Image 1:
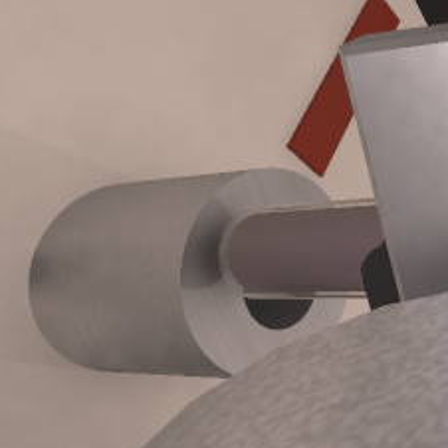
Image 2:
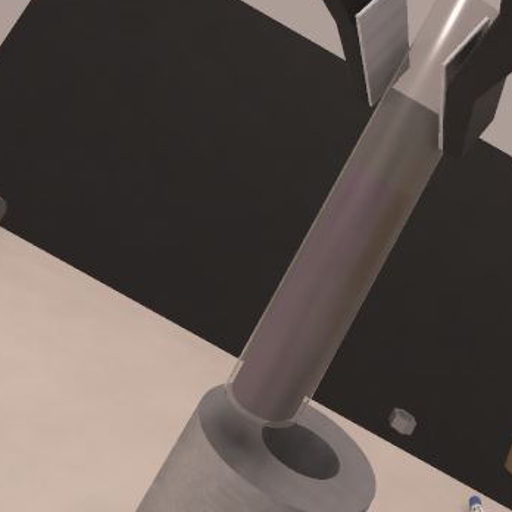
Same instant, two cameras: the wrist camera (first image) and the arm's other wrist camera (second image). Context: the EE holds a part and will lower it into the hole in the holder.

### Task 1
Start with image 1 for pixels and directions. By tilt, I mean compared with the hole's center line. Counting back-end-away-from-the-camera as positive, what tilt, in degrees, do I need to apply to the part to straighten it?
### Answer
2.3 degrees

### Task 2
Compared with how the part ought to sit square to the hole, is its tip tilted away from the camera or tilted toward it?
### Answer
Away from the camera

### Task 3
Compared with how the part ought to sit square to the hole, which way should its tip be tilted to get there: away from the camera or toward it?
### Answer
Toward it

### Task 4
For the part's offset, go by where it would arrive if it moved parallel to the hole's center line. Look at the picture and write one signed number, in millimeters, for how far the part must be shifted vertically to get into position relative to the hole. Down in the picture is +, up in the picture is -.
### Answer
+8.0 mm

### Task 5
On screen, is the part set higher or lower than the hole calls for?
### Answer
higher

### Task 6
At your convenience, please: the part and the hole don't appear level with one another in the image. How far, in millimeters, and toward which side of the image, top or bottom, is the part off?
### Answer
Toward the top, 8.0 mm

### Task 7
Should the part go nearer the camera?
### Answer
No

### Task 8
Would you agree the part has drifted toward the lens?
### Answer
Yes

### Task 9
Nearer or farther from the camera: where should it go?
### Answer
farther
